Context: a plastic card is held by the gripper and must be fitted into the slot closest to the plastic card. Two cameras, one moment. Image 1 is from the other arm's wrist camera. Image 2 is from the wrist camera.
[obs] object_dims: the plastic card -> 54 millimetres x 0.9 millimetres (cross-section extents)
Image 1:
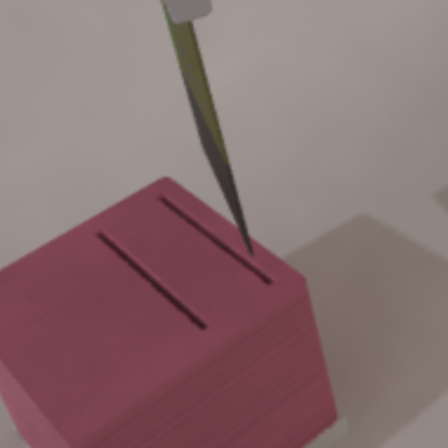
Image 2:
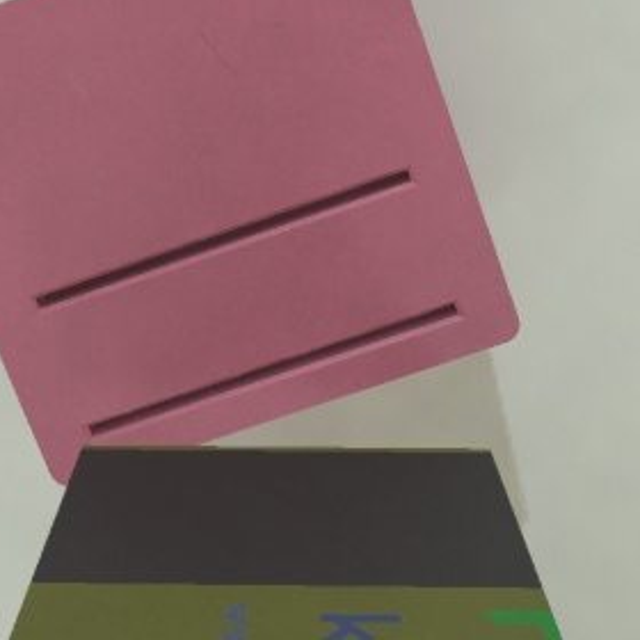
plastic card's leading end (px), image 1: x=226, y=197
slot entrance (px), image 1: x=212, y=235
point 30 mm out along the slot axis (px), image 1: x=186, y=146
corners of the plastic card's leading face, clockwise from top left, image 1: x=203, y=150, x=206, y=149, x=253, y=252, x=249, y=254
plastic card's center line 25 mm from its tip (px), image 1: x=205, y=121
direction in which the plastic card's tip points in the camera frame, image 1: [0.13, 0.83, 0.54]
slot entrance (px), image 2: x=271, y=373
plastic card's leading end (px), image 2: x=285, y=449
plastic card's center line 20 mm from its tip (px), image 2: x=285, y=538
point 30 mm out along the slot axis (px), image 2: x=267, y=489
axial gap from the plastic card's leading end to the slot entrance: 9.0 mm
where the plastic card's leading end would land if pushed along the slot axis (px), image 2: x=285, y=416
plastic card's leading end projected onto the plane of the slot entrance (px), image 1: x=233, y=223
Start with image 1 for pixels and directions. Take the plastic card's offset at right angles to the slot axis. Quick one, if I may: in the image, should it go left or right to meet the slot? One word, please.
left
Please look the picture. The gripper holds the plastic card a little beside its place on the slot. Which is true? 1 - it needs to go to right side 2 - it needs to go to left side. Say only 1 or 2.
2
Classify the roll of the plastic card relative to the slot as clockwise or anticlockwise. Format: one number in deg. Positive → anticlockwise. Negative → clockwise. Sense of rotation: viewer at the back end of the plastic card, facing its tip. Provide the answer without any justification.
-20
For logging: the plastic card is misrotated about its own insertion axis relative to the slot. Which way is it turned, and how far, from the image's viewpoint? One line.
clockwise 20 degrees
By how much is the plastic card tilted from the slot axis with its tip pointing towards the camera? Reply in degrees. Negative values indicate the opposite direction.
0
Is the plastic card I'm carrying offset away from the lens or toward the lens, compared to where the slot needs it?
It's offset away from the lens.
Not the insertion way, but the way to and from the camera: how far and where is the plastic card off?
2.6 mm too far from the camera
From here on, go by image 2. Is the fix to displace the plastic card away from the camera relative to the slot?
No
